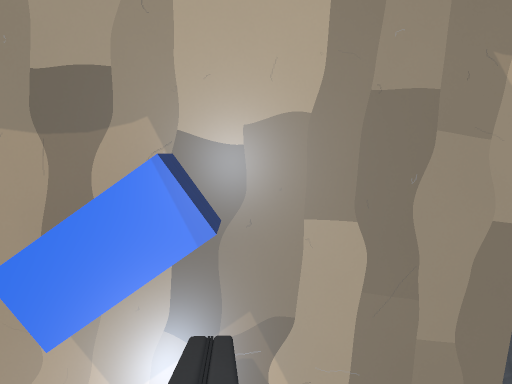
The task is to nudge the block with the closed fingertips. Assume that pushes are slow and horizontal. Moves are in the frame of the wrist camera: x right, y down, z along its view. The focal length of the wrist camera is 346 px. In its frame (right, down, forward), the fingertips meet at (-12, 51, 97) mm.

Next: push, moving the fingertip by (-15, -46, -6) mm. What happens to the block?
It slides, and turns counterclockwise by about 45° (seen from above).
